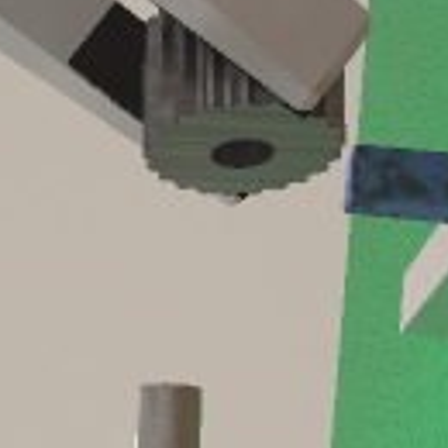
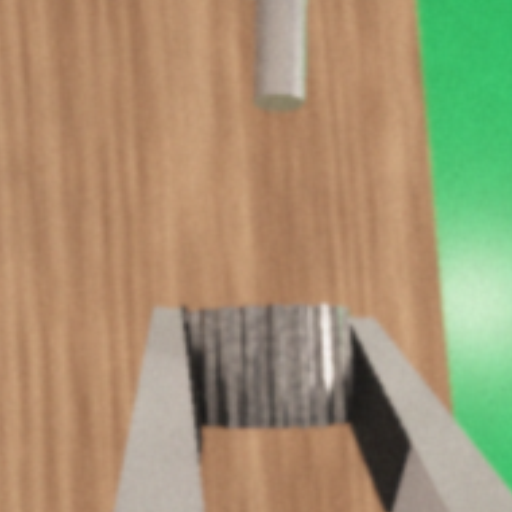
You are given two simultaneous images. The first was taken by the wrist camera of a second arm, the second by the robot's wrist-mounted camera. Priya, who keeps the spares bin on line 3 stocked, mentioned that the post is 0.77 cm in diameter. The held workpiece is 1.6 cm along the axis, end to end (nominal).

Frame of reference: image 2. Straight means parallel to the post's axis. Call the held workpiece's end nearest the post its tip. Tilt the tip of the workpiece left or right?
Right
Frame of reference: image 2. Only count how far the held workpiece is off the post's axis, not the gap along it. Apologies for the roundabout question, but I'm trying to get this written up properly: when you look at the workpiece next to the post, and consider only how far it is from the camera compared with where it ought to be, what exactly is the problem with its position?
It's too far from the camera
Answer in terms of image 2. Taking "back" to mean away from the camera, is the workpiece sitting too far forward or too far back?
too far back
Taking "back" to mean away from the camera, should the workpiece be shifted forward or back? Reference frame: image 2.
forward
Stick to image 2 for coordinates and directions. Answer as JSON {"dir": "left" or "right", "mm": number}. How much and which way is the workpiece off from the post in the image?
{"dir": "left", "mm": 1.1}
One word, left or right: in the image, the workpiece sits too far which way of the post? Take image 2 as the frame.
left
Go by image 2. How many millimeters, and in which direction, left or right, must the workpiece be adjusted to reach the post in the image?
1.1 mm, right
